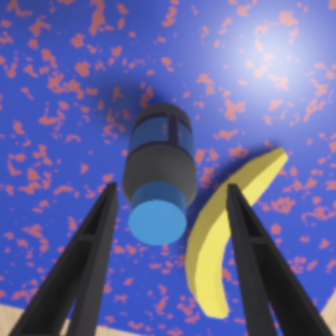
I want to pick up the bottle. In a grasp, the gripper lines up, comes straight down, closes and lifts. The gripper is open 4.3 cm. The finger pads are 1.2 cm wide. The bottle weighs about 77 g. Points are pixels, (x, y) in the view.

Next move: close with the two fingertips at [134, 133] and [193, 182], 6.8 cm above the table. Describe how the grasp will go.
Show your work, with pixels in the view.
Way in: a finger hits the bottle at [185, 220].
Answer: A finger hits the bottle on the way in.
